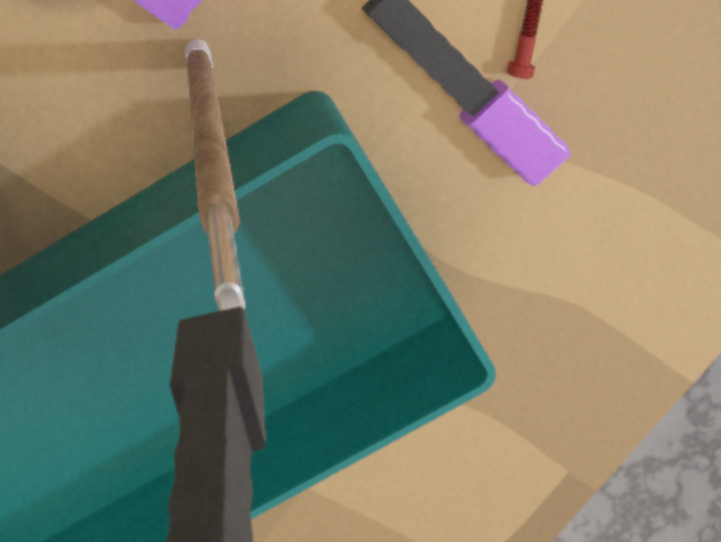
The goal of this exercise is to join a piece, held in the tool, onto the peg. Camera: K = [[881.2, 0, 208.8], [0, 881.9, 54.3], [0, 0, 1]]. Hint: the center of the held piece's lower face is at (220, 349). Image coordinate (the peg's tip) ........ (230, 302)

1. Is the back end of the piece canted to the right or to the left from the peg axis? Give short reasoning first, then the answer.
Leading end at (220, 349)
30 mm back along its center line: (213, 502)
If it were straight, that would be at (237, 522)
The difference has a component of 21.4 px to the left
At about 9.91 px/mm, that's 21.4 / 9.91 = 2.2 mm
Its back end leans asin(2.2 / 30) = 4° that way, so its leading end points to the right
Final answer: Left

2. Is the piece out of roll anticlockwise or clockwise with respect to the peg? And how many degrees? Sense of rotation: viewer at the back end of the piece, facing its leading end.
3° clockwise

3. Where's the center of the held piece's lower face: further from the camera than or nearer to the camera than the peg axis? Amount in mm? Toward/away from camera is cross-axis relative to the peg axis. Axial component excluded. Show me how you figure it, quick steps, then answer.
Leading end at (220, 349), peg at (230, 302)
Gap along the axis ≈ 10.5 mm
Pushed straight on, it lands at (216, 306)
Its miss has a component of 2.9 px further from the camera
Scale that way ≈ 6.11 px/mm
Offset = 2.9 / 6.11 = 0.5 mm
Final answer: 0.5 mm further

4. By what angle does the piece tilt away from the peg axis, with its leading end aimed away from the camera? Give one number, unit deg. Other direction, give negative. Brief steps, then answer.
Leading end at (220, 349)
30 mm back along its center line: (213, 502)
If it were straight, that would be at (237, 522)
The difference has a component of 21.6 px nearer to the camera
At about 8.18 px/mm, that's 21.6 / 8.18 = 2.6 mm
Its back end leans asin(2.6 / 30) = 5° that way, so its leading end points further from the camera
Final answer: 5
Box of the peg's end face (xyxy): [218, 287, 241, 316]
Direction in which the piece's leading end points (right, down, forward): [0.03, -0.19, 0.98]
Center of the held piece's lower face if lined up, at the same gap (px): (235, 344)
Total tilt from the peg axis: 7°
